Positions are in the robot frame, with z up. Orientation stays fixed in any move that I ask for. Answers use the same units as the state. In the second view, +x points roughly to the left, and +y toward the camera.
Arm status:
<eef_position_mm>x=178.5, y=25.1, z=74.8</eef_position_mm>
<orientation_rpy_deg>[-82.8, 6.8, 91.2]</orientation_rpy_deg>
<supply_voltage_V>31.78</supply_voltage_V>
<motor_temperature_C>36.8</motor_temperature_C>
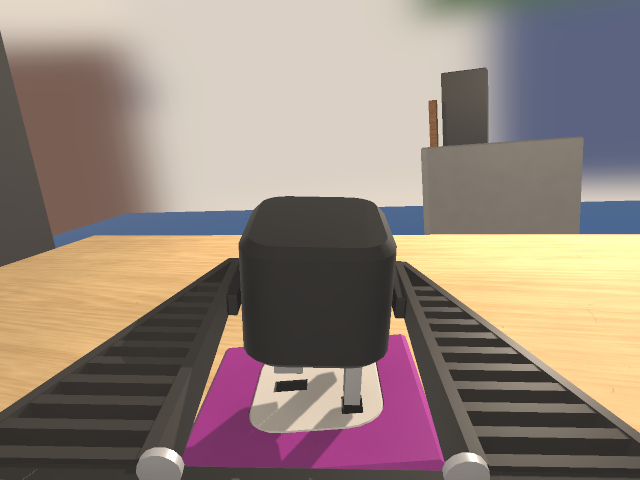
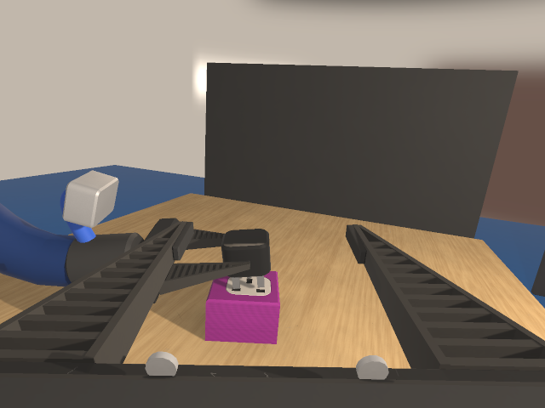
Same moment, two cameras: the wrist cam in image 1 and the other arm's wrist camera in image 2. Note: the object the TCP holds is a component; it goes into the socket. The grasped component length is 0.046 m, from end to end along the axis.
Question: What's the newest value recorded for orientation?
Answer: [-82.8, 6.8, 91.2]

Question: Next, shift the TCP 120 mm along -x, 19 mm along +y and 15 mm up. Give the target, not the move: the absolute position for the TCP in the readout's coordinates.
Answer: x=58.5, y=44.1, z=89.8
